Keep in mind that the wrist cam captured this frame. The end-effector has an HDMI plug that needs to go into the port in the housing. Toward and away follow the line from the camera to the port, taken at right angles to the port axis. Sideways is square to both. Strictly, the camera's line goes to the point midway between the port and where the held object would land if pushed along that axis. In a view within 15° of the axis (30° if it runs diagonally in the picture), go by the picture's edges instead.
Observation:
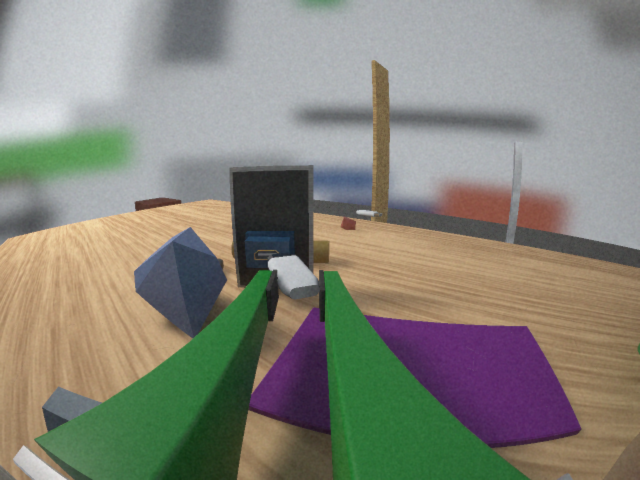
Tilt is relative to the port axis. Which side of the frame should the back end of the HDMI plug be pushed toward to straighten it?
Left
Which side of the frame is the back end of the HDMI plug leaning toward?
Right
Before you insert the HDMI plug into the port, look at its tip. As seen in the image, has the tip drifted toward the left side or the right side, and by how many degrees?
The left side, 19 degrees
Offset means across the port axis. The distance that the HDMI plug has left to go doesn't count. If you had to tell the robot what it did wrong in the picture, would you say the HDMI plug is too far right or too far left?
I'd say it's too far right.
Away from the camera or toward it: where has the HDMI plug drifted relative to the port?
Toward it
